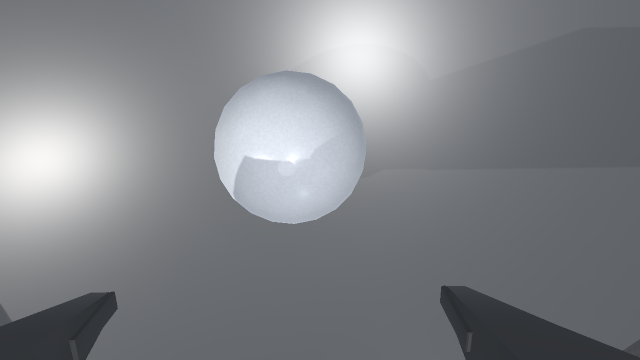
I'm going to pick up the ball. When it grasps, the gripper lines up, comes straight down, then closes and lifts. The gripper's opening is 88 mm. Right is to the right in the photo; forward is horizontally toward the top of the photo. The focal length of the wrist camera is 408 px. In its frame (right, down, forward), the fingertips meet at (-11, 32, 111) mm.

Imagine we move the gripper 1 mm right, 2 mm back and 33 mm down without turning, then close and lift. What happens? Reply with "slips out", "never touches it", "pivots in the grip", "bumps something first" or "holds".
never touches it
